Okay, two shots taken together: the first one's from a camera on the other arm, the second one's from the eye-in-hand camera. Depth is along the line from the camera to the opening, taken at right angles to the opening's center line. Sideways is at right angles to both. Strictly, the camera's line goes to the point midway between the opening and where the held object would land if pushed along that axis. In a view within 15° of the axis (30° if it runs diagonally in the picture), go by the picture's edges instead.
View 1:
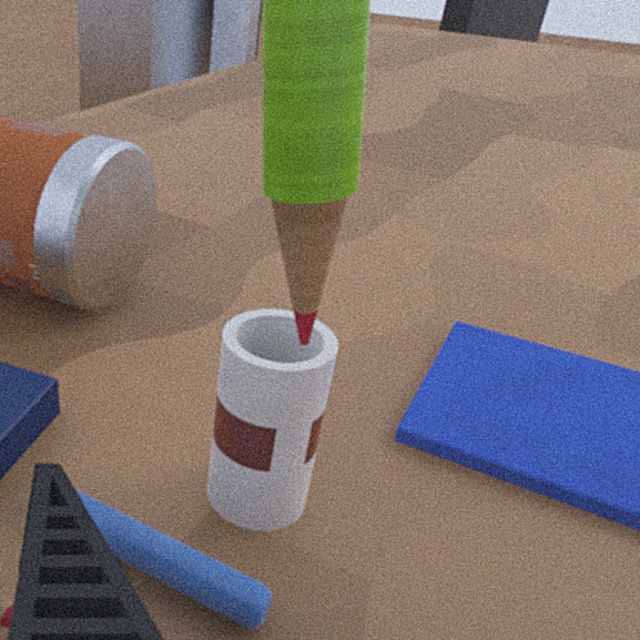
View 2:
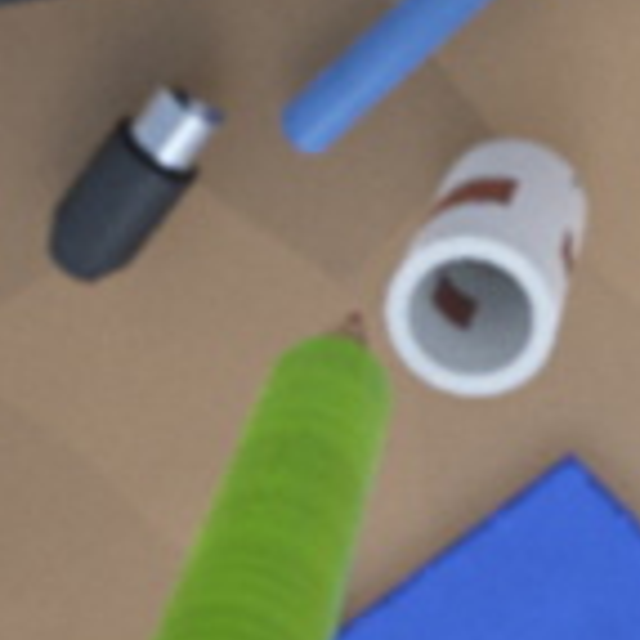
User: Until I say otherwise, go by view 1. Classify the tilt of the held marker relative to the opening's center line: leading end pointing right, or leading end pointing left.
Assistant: right

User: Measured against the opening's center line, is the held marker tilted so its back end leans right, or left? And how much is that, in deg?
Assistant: left, 7°

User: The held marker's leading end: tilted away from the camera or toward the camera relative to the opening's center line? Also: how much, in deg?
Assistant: toward, 3°

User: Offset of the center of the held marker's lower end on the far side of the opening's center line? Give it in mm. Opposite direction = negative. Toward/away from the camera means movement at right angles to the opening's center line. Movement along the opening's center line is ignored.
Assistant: -15.2
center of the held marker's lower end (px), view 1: (304, 343)
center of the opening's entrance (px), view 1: (279, 338)
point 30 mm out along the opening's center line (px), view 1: (298, 216)
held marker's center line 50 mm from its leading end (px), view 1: (312, 86)
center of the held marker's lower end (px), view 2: (355, 318)
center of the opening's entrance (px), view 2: (470, 317)
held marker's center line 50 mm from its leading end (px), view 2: (310, 446)
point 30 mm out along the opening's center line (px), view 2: (437, 401)
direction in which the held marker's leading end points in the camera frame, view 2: [0.00, -0.36, 0.93]
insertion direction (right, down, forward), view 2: [0.10, -0.43, 0.90]
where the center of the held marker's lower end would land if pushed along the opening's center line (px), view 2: (368, 295)
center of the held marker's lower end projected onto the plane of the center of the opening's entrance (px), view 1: (297, 379)

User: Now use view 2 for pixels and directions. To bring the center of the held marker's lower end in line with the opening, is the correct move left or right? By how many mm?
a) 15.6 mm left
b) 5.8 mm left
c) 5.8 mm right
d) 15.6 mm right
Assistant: d

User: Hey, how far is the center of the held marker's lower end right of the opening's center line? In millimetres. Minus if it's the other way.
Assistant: -15.6
